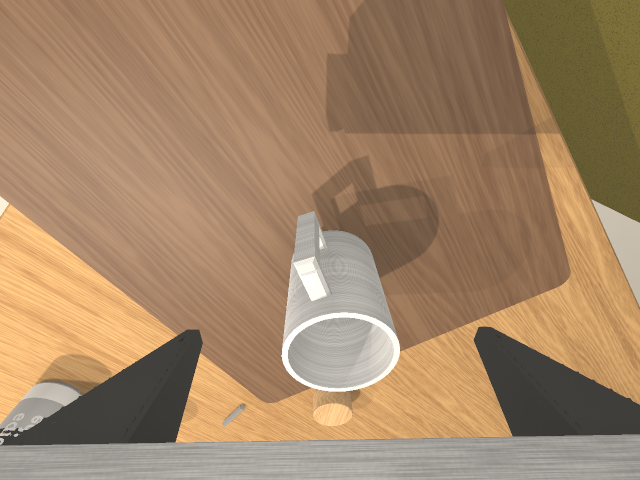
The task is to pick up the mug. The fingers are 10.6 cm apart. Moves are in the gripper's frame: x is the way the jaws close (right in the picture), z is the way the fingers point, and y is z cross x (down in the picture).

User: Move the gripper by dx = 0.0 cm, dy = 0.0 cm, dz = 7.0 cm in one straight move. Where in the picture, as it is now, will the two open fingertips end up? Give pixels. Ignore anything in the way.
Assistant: [239, 241] and [420, 241]

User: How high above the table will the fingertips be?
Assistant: 5.4 cm

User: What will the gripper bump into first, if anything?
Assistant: Nothing

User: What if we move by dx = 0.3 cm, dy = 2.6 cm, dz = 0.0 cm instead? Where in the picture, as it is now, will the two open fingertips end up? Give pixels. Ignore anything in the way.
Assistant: [218, 378] and [465, 375]

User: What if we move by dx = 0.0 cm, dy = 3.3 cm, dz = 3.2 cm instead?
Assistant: [232, 332] and [430, 330]
